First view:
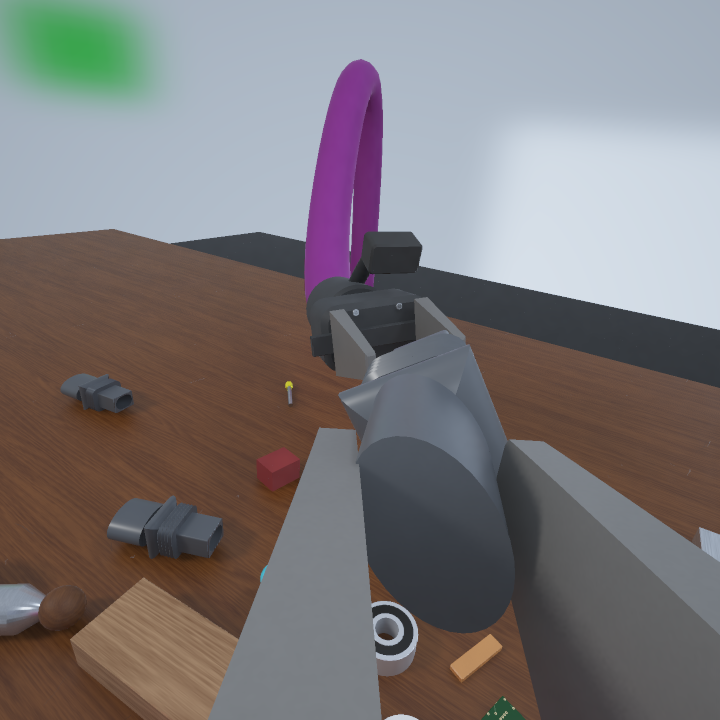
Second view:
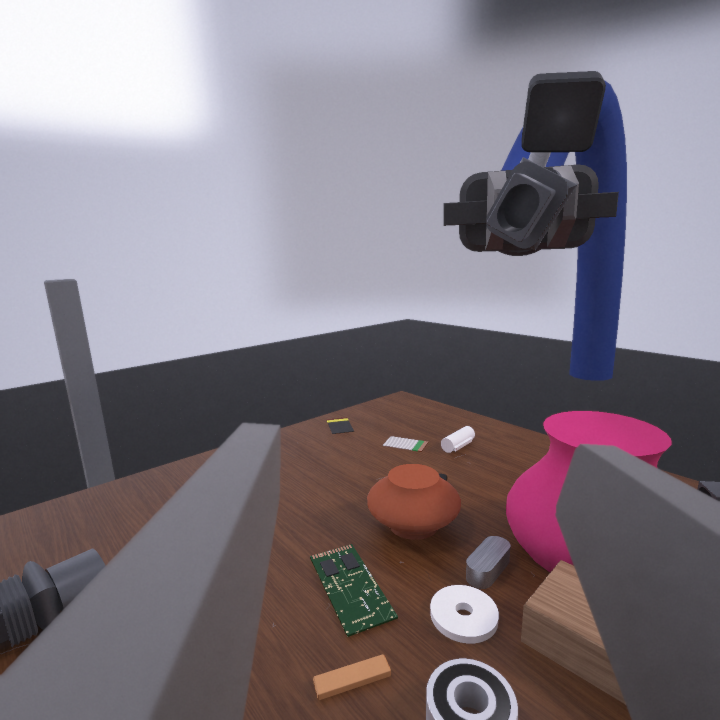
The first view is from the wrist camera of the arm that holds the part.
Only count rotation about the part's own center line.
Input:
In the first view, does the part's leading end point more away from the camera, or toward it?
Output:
away
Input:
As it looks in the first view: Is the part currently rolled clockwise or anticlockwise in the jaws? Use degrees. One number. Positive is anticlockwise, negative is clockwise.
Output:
29
